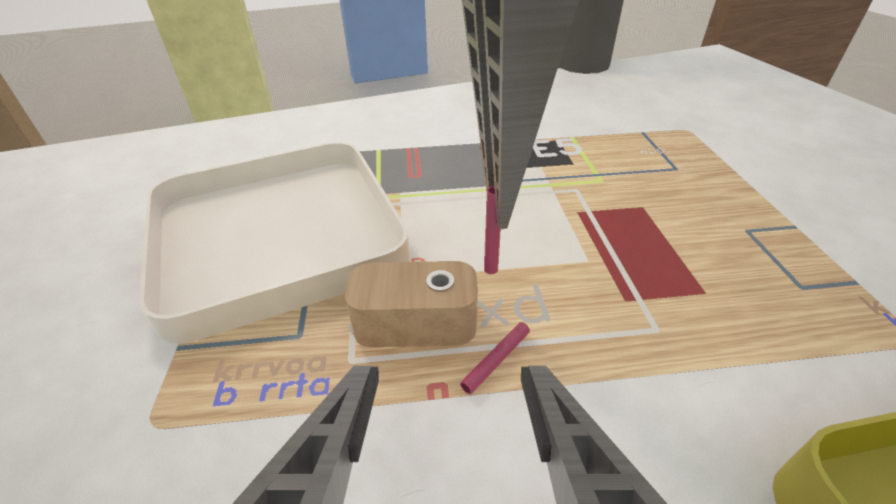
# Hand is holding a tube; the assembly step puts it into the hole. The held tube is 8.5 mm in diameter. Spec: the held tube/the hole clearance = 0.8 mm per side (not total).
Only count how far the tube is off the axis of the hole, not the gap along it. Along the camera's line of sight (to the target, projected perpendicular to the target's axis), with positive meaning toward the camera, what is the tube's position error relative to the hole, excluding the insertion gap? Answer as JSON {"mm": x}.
{"mm": -8.9}
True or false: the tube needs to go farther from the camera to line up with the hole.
False
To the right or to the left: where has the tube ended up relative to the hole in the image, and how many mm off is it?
To the right, 29.3 mm
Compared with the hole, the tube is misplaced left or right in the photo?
Right
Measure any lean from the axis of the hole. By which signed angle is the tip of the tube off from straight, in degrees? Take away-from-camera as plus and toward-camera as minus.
-2°
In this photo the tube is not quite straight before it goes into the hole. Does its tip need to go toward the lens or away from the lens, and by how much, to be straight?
Away from the lens, 2°
